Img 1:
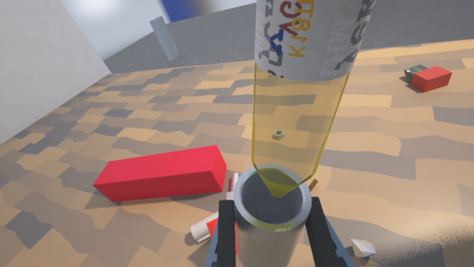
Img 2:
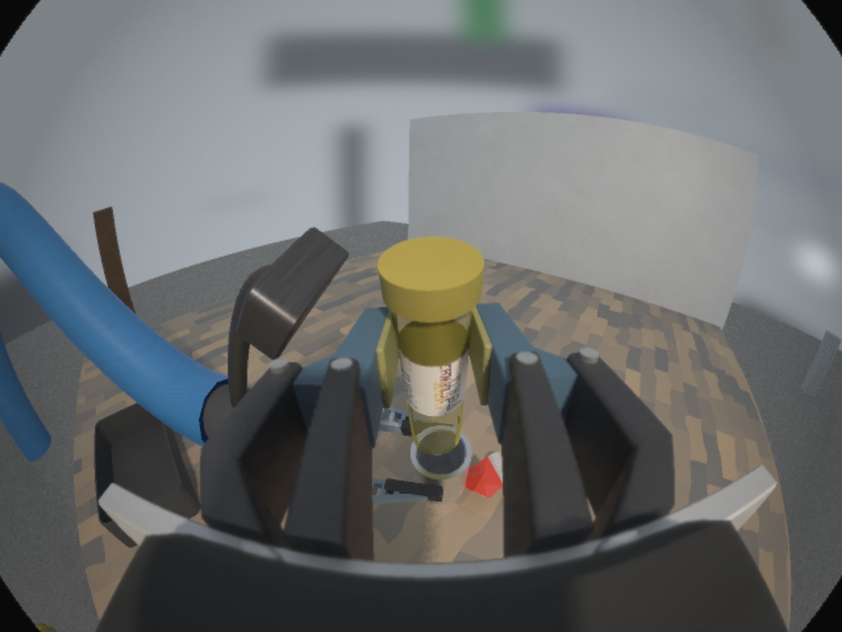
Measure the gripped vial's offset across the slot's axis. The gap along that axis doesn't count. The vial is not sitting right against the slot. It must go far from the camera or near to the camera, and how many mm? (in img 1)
Far from the camera, by 2 mm.

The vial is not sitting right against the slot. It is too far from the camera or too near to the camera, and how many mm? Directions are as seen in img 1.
Too near to the camera, by 2 mm.

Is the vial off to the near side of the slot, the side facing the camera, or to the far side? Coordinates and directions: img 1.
near

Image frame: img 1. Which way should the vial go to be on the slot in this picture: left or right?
left

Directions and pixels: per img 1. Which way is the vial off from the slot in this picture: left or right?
right

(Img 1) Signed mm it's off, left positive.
-2 mm
